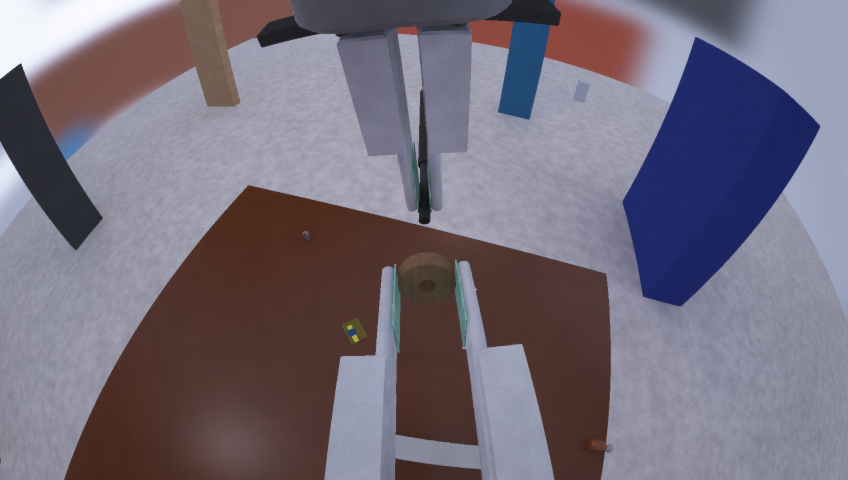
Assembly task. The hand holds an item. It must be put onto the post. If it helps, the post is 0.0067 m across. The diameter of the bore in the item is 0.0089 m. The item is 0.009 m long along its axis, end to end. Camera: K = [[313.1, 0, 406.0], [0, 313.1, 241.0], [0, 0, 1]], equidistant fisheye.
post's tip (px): (424, 221)
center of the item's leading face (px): (426, 273)
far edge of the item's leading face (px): (426, 292)
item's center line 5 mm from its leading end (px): (426, 279)
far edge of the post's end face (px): (424, 224)
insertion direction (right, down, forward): [0.05, -0.84, 0.53]
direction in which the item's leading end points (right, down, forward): [0.00, -0.60, 0.80]
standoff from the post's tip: 33.0 mm
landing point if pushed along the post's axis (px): (426, 222)
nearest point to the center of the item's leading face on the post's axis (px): (423, 272)
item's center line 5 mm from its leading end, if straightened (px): (426, 282)
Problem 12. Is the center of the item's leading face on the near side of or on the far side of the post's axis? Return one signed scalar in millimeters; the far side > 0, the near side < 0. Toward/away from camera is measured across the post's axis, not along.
1.0
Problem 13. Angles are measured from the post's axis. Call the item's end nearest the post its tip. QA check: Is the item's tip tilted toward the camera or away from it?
The tip is tilted 21° away from the camera.
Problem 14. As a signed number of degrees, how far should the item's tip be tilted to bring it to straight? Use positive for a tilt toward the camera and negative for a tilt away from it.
+21°
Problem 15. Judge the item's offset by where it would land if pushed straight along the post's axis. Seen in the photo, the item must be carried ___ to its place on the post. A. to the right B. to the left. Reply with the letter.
B
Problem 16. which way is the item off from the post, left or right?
right
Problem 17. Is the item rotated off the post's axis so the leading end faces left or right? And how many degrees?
left, 3°
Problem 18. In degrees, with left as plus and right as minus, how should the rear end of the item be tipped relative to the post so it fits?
+3°
